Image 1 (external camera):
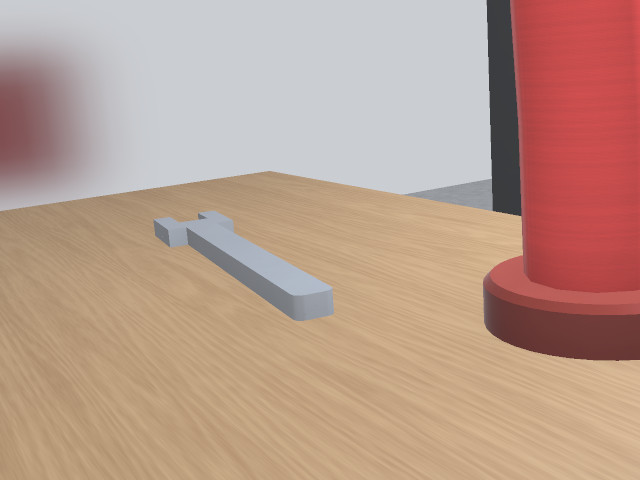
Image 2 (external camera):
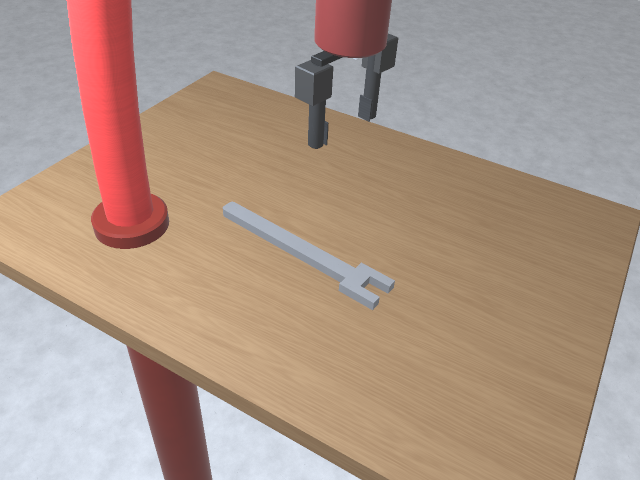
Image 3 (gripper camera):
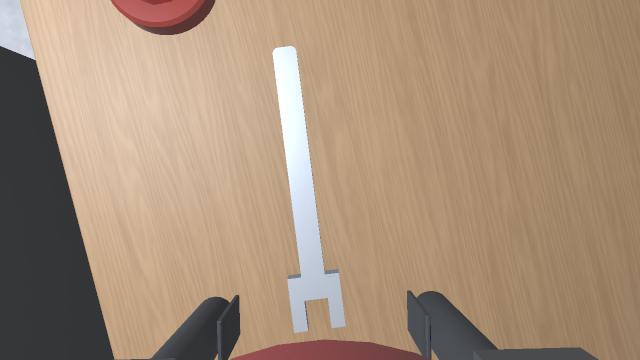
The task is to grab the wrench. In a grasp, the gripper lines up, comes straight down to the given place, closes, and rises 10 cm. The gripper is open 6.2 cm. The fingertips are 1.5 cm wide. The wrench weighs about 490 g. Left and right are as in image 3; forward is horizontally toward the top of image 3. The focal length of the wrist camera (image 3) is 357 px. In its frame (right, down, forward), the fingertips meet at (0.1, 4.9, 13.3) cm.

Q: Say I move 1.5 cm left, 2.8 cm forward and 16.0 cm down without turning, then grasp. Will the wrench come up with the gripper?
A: No
